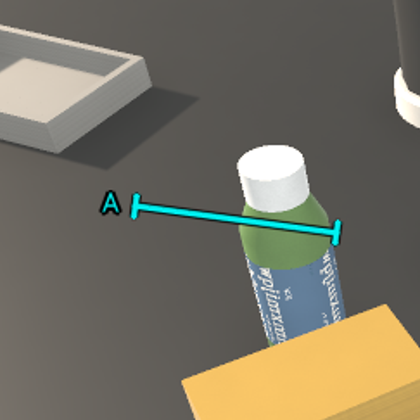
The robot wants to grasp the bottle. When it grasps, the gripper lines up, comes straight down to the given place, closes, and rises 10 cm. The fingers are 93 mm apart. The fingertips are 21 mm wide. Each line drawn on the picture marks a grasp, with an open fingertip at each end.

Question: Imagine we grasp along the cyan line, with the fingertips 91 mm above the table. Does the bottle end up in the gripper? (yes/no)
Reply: no
